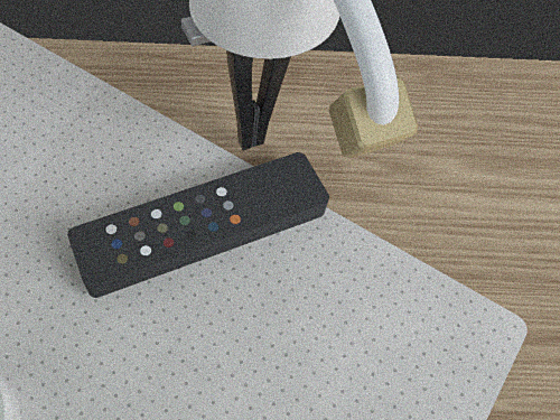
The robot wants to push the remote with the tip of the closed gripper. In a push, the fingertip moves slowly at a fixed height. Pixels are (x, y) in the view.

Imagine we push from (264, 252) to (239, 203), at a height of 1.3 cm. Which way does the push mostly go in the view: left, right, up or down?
up

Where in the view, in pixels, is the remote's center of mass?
(201, 221)

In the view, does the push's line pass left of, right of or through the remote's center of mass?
Right of it

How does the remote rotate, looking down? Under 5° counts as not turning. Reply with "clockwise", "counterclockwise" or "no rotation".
counterclockwise
